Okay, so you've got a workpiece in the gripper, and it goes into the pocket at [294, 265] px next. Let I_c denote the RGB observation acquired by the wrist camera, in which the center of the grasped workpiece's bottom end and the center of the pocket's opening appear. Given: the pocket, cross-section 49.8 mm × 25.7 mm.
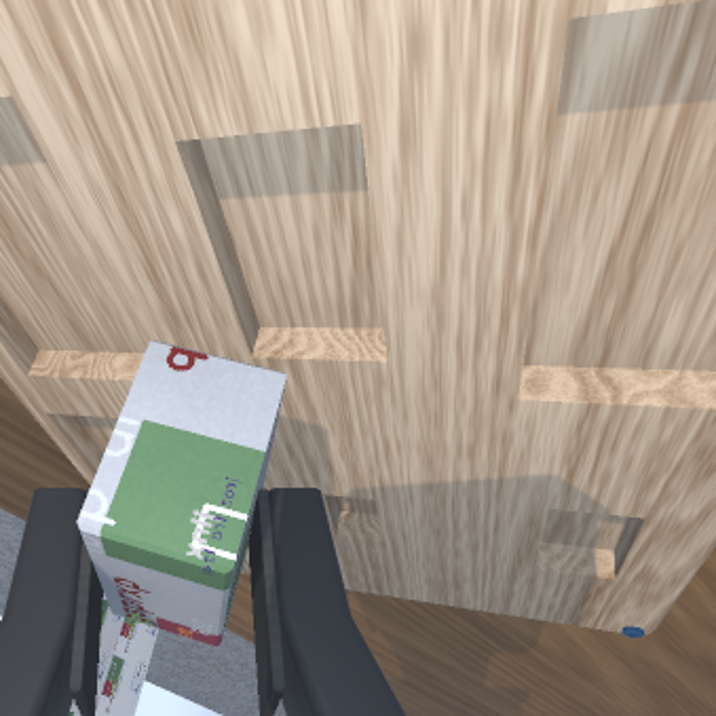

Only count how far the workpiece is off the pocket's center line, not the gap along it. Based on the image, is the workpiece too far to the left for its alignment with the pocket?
Yes

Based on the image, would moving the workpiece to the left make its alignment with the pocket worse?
Yes

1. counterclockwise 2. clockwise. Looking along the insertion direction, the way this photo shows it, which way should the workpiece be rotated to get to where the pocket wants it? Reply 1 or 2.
1

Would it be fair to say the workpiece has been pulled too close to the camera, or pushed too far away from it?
pushed

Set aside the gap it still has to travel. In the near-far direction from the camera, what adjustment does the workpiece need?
Move it nearer the camera.

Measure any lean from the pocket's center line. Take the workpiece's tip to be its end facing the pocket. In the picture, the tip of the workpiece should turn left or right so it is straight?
left
